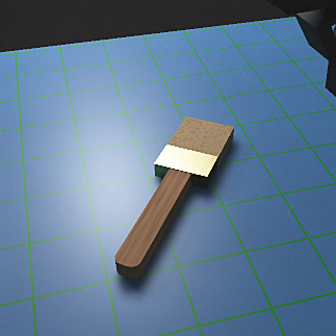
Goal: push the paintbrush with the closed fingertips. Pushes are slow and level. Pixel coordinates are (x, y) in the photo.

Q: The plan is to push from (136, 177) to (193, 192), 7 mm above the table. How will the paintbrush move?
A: It slides, and turns counterclockwise by about 25° (seen from above).
